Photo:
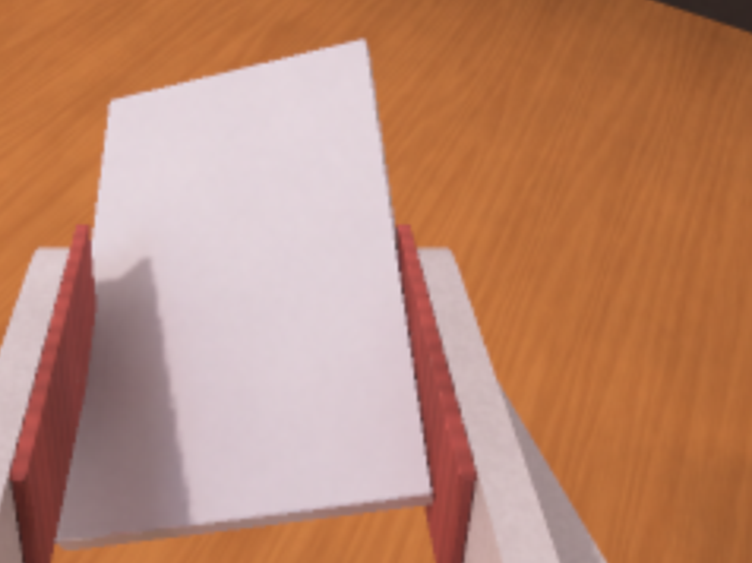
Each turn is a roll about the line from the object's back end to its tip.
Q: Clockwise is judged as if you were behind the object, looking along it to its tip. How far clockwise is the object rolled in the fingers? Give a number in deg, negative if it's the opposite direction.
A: -19
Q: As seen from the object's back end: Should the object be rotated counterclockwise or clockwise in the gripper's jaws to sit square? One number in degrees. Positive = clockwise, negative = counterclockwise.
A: 19
